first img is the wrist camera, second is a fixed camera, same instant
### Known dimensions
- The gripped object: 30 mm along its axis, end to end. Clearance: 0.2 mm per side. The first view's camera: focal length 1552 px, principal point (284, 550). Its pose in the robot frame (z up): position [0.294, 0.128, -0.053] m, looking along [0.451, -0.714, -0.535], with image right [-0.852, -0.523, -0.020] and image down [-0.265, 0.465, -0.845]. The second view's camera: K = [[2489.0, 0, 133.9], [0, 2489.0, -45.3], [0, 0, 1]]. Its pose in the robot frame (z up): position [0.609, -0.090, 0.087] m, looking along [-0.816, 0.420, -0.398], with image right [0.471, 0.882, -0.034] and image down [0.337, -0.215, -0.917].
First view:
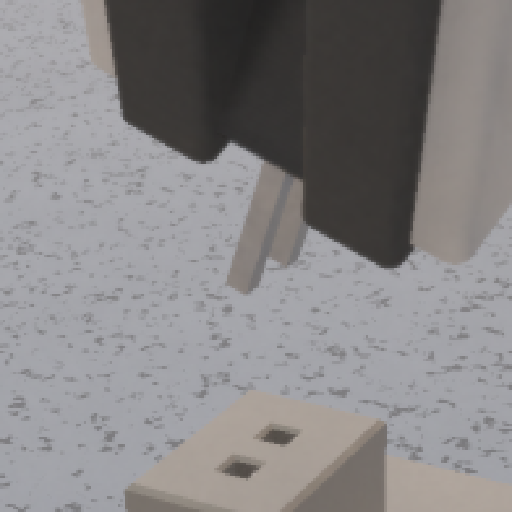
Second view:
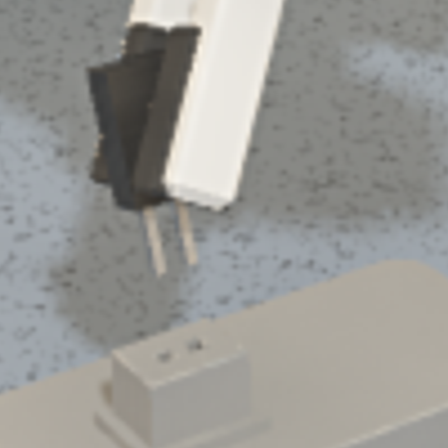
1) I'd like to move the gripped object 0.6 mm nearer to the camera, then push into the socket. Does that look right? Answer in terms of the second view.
No. Swing the gripped object's upper end 10° to the right and 17° nearer to the camera, pivoting on its tip. Then make that move, and push it straight in.
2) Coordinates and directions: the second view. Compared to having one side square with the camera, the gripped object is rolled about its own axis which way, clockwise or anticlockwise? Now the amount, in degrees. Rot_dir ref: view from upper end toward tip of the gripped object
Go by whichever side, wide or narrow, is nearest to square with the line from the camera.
Can't tell exactly from this view: probably between 19° anticlockwise and 60° anticlockwise. A closer look or another angle would help.
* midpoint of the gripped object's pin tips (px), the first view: (262, 271)
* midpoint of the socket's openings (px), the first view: (259, 450)
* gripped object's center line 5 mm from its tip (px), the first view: (284, 203)
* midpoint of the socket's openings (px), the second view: (179, 350)
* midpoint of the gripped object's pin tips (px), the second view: (174, 268)
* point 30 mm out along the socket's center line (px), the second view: (173, 161)
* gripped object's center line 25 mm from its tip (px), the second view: (137, 94)
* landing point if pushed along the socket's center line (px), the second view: (177, 347)
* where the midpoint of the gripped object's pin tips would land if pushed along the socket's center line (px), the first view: (267, 452)
